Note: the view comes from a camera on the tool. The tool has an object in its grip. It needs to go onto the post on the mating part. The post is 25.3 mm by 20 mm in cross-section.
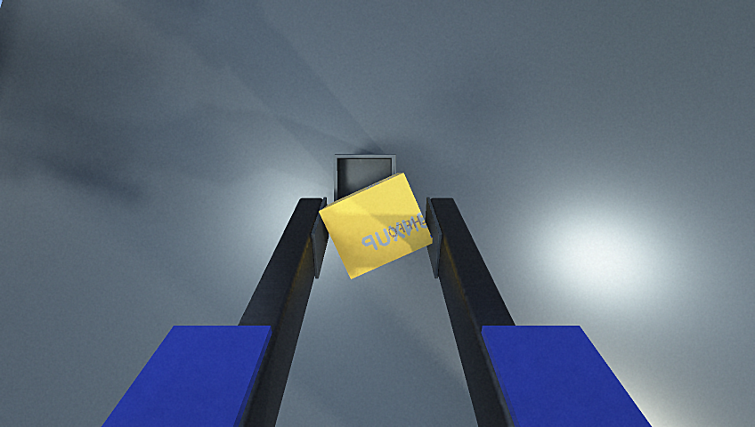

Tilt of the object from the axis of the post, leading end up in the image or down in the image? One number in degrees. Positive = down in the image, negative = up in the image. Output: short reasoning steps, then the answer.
Leading end at [375, 217]
20 mm back along its center line: [376, 224]
If it were straight, that would be at [375, 224]
The difference has a component of 0.1 px down in the image
At about 2.81 px/mm, that's 0.1 / 2.81 = 0.0 mm
Its back end leans asin(0.0 / 20) = 0° that way
Final answer: 0
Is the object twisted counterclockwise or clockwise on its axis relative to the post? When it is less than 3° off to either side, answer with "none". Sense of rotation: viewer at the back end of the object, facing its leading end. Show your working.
Across its leading end, its midline runs from [341, 232] to [410, 201]
Matched to the post, that would run from [337, 217] to [413, 217]
So it's rolled about 24° counterclockwise
Final answer: counterclockwise
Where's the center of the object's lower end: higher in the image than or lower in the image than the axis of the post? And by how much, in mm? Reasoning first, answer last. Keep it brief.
Leading end at [375, 217], post at [364, 179]
Gap along the axis ≈ 3.5 mm
Pushed straight on, it lands at [375, 216]
Its miss has a component of 37.0 px down in the image
Scale that way ≈ 2.41 px/mm
Offset = 37.0 / 2.41 = 15.4 mm
Final answer: 15.4 mm lower
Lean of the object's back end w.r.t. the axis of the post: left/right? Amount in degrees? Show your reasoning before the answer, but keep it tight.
Leading end at [375, 217]
20 mm back along its center line: [376, 224]
If it were straight, that would be at [375, 224]
The difference has a component of 0.6 px right
At about 2.84 px/mm, that's 0.6 / 2.84 = 0.2 mm
Its back end leans asin(0.2 / 20) = 1° that way, so its leading end points left
Final answer: 1° right
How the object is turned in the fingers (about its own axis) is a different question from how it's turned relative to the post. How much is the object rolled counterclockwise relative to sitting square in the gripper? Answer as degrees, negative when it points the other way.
24
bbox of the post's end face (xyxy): [333, 154, 395, 203]
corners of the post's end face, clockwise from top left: [333, 154], [395, 154], [395, 203], [334, 203]
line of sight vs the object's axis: 7°
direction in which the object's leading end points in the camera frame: [-0.01, -0.13, 0.99]
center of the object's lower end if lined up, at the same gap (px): [364, 179]
